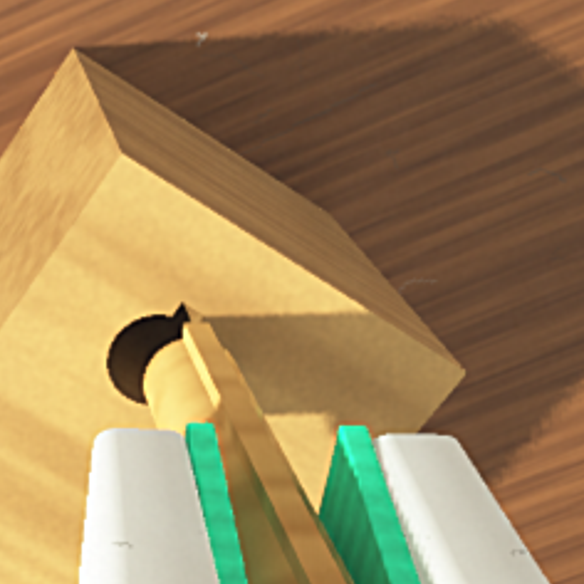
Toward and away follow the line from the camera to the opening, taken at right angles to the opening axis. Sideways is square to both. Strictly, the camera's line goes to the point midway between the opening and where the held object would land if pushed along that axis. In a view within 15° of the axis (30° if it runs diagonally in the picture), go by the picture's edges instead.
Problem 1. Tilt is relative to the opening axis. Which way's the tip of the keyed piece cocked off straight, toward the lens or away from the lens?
Toward

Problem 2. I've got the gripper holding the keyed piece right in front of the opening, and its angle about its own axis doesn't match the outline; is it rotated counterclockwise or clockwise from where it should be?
It's rotated 31.1° counterclockwise from where it should be.

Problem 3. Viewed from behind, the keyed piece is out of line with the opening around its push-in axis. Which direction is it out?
Counterclockwise

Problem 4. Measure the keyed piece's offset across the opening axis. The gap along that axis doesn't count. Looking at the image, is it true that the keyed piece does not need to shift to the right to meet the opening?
Yes

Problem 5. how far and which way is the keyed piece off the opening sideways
2 mm right

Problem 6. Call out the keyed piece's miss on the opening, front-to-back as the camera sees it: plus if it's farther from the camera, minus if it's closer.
+2 mm
